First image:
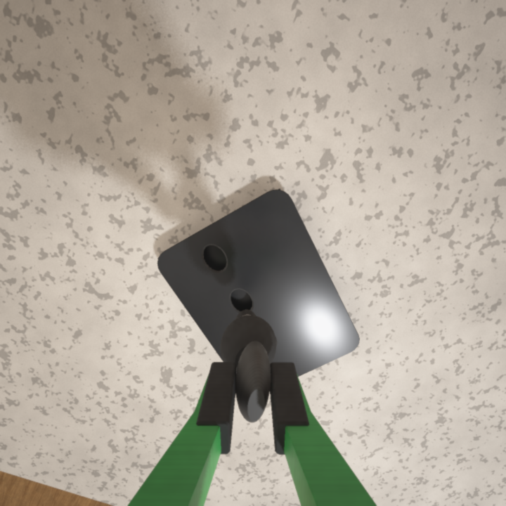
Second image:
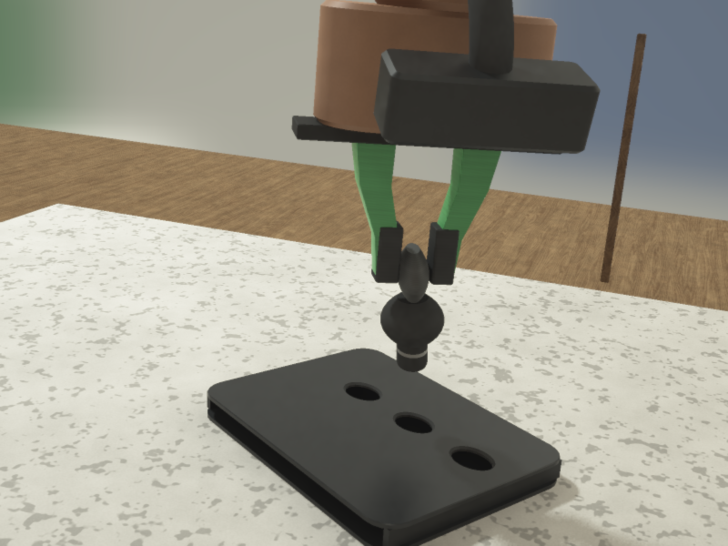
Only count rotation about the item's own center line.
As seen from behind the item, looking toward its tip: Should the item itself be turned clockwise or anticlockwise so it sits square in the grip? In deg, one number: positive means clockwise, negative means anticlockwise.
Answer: -6
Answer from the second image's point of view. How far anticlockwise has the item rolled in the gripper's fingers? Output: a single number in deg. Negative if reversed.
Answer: -6
